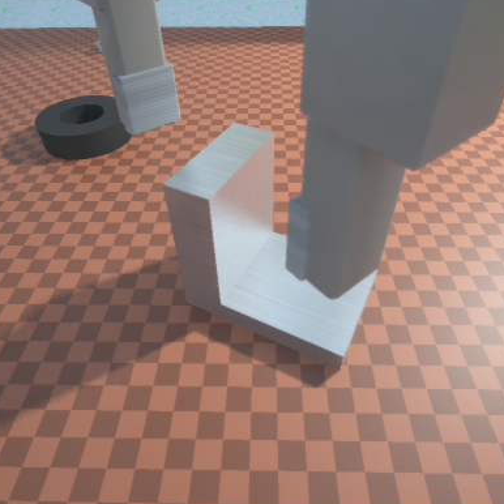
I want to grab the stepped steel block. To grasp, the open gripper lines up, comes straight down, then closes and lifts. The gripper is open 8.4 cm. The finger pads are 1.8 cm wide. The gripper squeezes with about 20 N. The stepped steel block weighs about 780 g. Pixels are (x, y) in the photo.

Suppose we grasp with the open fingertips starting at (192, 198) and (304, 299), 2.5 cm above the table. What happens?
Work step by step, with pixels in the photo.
Way in: clear.
The fingers overlap it by 4.3 cm from their tips.
Width at the pads: 2.8 cm
Once gripped, the pads press on it head-on.
Weight: about 780 g
Center of mass: (250, 242), 1.1 cm horizontally from the middle of where it's gripped
The pads can hold that.
Answer: It's held firmly, and lifts cleanly.
